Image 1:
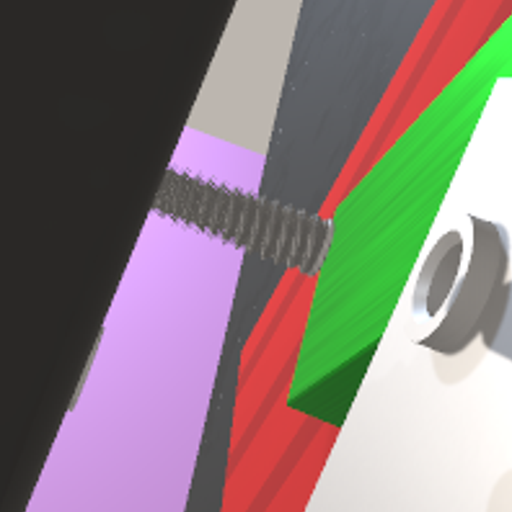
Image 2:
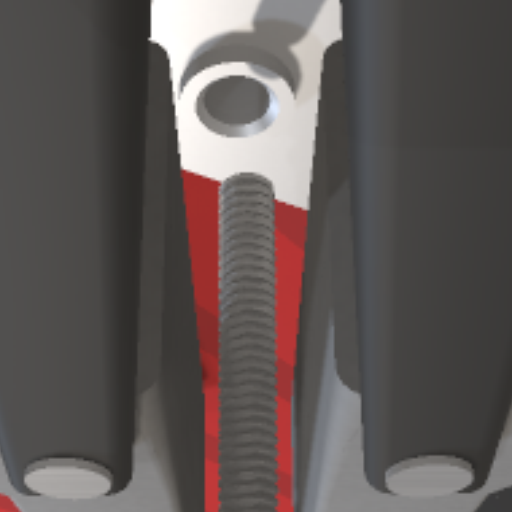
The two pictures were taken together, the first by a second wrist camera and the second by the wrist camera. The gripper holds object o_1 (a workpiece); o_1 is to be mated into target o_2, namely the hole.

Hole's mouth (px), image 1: [436, 276]
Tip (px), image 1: [323, 249]
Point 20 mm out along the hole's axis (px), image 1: [225, 196]
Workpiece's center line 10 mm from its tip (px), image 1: [219, 211]
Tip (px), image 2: [246, 188]
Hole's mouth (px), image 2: [237, 107]
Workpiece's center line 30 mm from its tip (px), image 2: [248, 451]
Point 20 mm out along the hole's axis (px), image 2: [237, 263]
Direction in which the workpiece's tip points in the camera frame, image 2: [0.00, -0.95, 0.31]
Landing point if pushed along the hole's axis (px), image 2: [246, 115]
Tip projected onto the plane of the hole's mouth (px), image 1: [428, 289]
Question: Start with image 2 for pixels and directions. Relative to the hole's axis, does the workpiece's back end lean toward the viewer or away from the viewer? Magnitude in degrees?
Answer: Away, 3°
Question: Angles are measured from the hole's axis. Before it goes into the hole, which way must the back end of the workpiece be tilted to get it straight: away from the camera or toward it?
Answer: The back end must be tilted 3° toward the camera.
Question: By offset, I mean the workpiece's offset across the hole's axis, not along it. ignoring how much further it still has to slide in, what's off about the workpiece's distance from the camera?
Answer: it's too far
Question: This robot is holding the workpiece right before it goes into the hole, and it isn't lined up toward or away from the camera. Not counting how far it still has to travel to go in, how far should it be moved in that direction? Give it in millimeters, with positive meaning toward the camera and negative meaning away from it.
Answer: +1.1 mm
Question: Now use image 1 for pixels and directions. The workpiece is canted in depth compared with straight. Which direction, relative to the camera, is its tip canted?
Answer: Toward the camera
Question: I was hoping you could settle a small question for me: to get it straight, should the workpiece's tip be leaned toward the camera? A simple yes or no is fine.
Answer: No
